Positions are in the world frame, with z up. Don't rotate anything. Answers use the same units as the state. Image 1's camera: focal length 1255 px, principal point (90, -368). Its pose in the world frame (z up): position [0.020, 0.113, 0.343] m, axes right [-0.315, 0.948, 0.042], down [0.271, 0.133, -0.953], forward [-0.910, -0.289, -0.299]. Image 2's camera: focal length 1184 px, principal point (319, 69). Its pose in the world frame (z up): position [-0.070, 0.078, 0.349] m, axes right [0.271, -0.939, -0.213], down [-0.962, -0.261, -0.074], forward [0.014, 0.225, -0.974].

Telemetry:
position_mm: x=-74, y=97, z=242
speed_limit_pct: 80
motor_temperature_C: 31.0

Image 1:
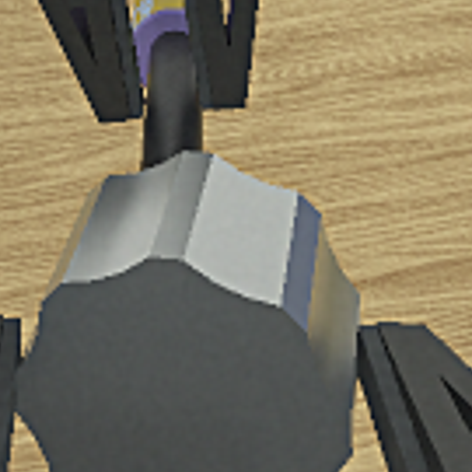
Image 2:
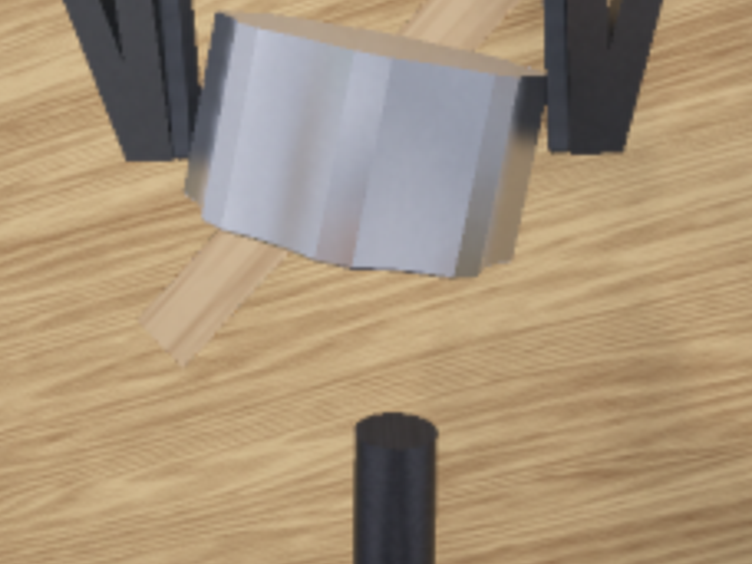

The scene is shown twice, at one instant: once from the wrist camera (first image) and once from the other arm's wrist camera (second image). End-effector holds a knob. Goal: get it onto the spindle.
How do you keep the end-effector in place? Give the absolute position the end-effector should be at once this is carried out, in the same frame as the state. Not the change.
x=-74, y=97, z=242
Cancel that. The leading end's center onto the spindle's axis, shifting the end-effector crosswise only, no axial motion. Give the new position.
x=-72, y=94, z=234
